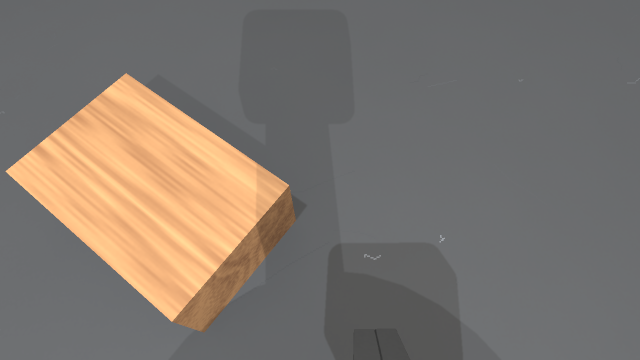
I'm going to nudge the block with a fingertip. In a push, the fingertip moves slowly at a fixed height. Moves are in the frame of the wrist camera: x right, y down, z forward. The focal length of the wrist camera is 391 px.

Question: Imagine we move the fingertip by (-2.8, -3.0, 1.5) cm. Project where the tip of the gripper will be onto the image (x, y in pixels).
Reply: (252, 206)

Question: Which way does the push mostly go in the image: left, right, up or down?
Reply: up

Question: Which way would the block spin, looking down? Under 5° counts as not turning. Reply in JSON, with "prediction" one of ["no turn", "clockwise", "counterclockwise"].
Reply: {"prediction": "counterclockwise"}
